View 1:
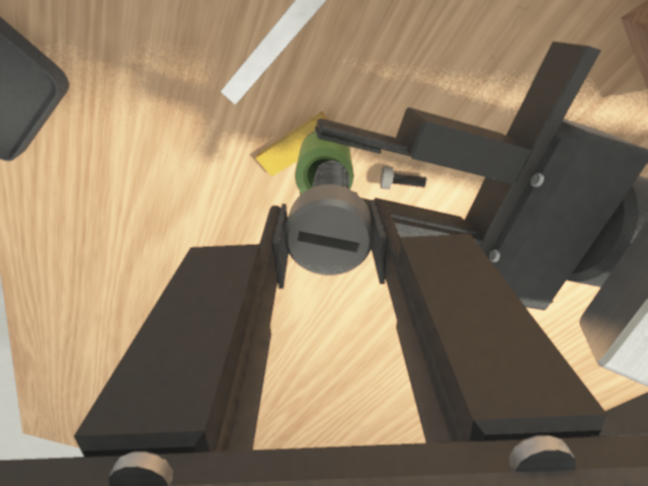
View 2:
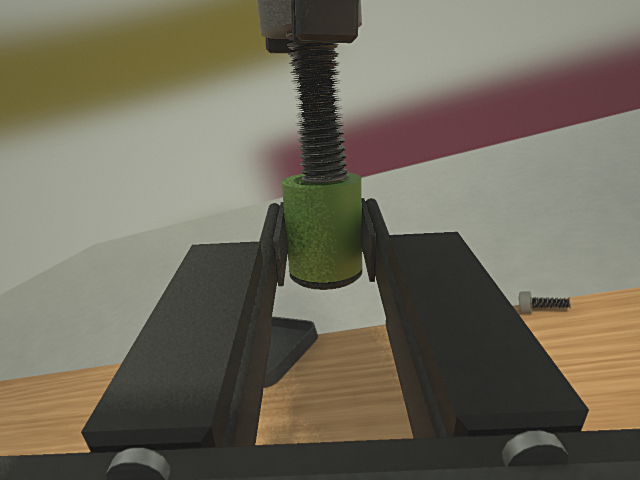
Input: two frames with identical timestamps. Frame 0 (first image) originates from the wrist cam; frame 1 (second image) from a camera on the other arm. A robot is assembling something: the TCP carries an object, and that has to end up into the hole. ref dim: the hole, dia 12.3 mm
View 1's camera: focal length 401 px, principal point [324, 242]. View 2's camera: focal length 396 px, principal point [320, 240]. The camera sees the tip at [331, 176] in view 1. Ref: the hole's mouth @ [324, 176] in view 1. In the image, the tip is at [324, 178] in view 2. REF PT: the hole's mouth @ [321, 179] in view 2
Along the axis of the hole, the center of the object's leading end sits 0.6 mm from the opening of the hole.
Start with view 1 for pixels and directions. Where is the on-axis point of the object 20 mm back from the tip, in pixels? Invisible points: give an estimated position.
[330, 201]
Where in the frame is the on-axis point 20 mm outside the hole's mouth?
[323, 199]
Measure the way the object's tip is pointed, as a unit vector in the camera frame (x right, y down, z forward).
[0.04, -0.52, 0.86]
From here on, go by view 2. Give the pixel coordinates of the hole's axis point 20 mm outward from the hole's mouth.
[317, 97]
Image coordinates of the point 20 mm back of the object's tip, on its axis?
[317, 95]
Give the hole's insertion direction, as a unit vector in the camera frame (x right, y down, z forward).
[0.05, 0.94, 0.35]
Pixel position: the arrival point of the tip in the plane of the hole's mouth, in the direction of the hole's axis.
[325, 181]
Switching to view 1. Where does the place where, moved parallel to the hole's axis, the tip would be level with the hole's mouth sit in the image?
[331, 176]
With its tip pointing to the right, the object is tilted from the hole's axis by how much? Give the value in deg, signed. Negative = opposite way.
+1
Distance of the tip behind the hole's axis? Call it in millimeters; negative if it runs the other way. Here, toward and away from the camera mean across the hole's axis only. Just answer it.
-0.2
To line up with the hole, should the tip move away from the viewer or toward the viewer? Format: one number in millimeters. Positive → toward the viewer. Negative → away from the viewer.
-0.2
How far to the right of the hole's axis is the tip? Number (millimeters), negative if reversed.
+2.6
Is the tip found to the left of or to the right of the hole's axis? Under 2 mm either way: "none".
Right
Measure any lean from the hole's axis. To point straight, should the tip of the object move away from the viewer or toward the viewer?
away
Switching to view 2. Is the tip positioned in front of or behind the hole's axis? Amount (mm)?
2.5 mm in front
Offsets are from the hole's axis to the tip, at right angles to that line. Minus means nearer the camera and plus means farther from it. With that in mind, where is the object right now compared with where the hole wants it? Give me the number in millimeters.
-2.5 mm
